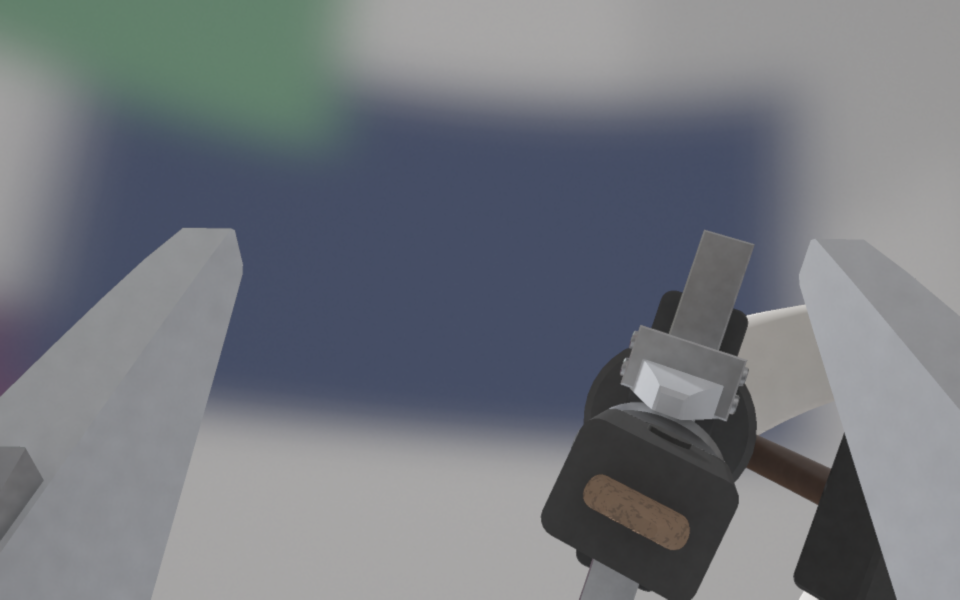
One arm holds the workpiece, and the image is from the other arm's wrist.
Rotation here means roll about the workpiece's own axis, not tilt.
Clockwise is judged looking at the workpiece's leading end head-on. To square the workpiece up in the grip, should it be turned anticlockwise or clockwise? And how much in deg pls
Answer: anticlockwise, 6 degrees
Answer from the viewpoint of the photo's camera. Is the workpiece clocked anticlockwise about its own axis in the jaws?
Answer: no
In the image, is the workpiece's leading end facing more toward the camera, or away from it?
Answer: toward
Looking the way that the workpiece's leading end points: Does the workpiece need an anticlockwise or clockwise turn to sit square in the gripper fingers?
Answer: clockwise
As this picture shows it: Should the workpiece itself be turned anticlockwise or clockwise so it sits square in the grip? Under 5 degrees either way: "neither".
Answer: anticlockwise
